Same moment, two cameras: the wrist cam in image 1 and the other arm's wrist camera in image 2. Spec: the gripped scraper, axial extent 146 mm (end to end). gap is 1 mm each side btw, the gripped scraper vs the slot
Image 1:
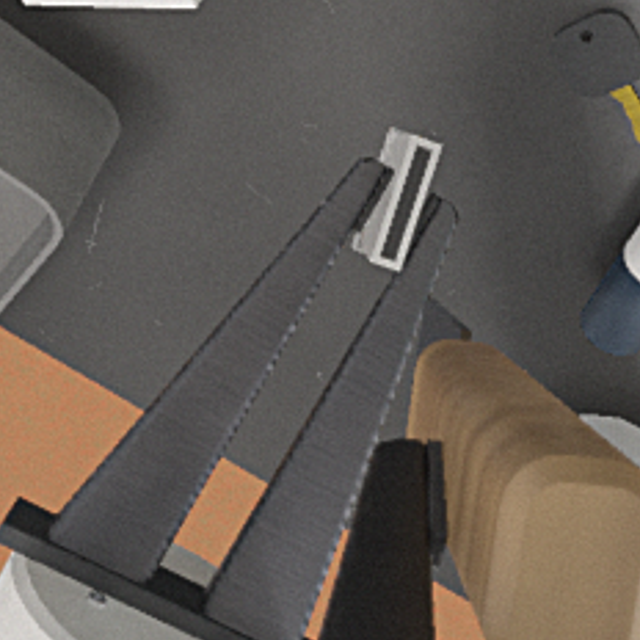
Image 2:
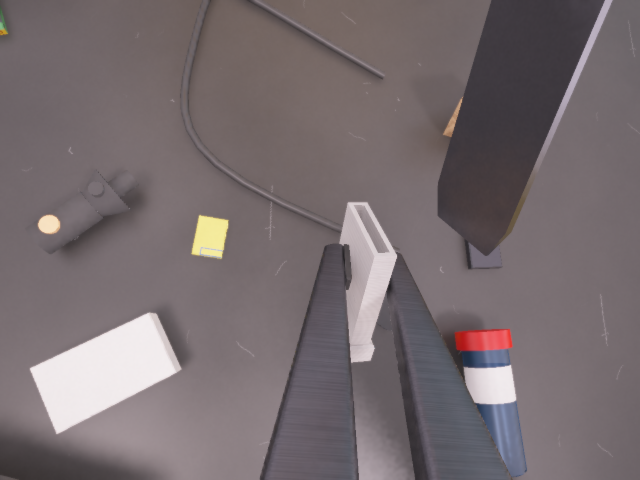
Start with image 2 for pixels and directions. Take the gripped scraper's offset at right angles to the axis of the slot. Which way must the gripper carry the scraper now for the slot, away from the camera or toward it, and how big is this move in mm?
Away from the camera, 17.7 mm.

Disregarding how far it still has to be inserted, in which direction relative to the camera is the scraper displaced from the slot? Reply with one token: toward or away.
toward

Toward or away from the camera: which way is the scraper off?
Toward the camera

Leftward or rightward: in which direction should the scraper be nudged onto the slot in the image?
Leftward

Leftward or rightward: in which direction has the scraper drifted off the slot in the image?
Rightward

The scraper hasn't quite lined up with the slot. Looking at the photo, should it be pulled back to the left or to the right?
It should be pulled back to the left.

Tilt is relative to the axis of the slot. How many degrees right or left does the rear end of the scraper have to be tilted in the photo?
2° right.

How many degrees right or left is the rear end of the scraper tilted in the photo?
2° left.

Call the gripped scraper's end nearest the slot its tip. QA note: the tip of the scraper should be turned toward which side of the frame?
Left

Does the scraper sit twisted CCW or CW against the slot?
It sits twisted 11° CCW.

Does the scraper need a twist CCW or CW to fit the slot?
It needs an 11° twist CW.
